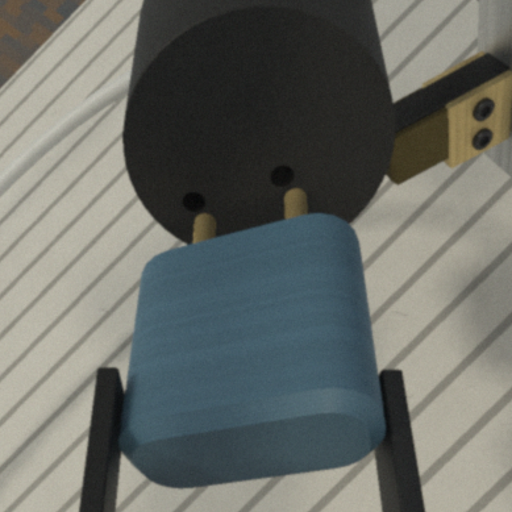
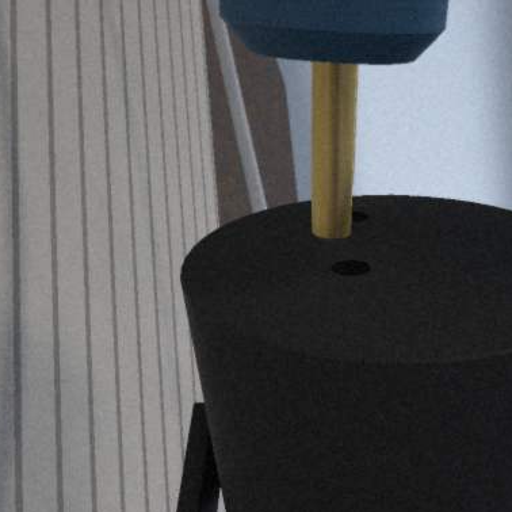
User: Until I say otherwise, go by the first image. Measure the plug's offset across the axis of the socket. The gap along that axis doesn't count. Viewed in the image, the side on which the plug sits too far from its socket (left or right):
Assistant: Right
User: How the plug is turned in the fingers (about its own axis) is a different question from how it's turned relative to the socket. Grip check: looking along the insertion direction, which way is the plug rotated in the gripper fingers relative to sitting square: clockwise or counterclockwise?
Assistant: Counterclockwise
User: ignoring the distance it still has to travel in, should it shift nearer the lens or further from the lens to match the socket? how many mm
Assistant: nearer the lens, 1.3 mm
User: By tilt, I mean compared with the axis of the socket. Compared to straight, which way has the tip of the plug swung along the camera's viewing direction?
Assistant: Away from the camera
